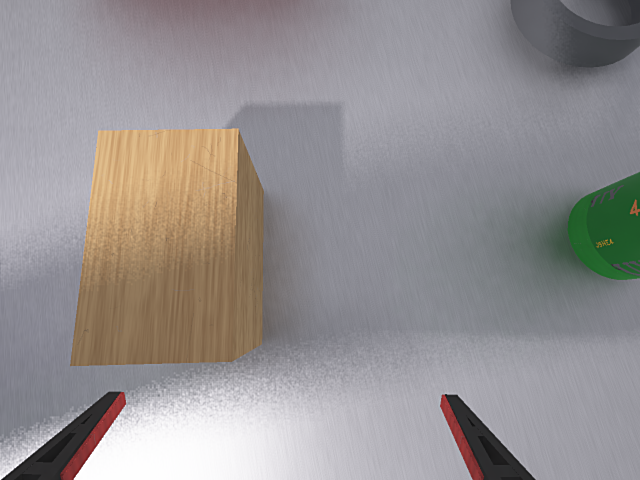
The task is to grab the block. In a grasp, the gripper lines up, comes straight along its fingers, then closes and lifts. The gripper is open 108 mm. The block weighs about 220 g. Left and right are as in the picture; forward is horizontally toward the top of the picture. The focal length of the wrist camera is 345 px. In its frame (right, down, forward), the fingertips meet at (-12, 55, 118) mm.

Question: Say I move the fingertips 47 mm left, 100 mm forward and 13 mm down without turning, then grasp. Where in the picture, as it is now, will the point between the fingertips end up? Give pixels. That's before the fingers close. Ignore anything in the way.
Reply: (183, 147)

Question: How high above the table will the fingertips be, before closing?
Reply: 61 mm

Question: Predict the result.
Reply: It's held firmly, and lifts cleanly.

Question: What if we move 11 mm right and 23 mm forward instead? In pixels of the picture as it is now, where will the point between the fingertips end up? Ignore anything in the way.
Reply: (317, 330)

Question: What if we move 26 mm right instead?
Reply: (358, 398)

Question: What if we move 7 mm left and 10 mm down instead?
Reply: (268, 392)

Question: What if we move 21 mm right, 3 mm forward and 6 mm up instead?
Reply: (347, 392)
